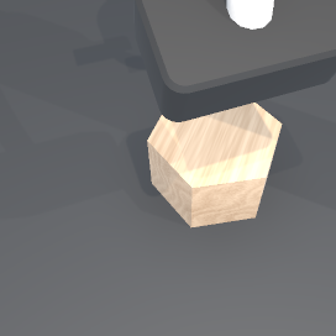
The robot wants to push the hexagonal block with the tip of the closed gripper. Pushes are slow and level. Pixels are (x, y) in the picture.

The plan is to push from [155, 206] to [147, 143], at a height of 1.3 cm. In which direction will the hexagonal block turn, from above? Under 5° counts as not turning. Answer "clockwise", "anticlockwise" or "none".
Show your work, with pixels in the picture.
In the picture, it goes mostly up.
The center of mass is at [214, 154]. Projected to the push's height, it's at [213, 162].
The push's line passes left of the center of mass.
Pushing up, left of the center of mass, turns it clockwise.
Answer: clockwise
